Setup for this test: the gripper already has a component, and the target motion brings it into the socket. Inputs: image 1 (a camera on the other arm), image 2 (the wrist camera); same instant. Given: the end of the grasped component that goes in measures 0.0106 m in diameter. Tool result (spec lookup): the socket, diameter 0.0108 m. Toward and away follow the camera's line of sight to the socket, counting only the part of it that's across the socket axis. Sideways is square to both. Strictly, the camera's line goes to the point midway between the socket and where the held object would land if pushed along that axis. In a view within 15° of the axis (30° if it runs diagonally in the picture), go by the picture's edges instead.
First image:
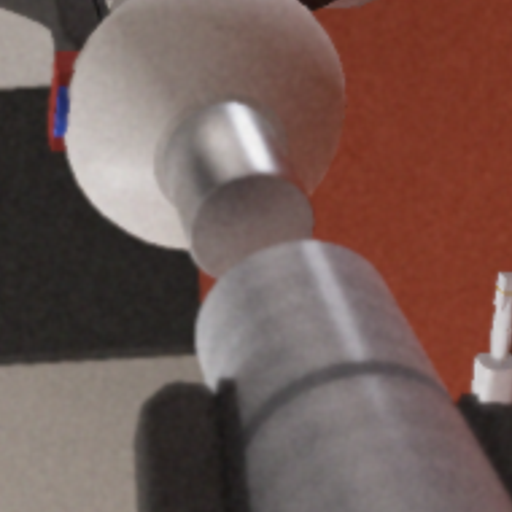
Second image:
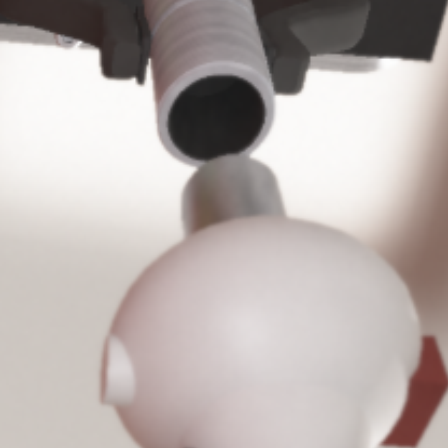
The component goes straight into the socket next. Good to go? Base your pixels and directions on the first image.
Yes. It's lined up and straight, so push it straight in.
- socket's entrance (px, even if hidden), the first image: (292, 325)
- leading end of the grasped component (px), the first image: (251, 230)
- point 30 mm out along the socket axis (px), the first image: (221, 158)
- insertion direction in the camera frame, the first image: [0.01, 0.55, -0.84]
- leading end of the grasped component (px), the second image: (229, 195)
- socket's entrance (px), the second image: (216, 119)
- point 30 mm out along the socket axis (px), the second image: (244, 284)
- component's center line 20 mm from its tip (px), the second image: (250, 320)
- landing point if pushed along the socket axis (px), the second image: (216, 119)
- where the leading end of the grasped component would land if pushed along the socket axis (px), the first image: (292, 325)
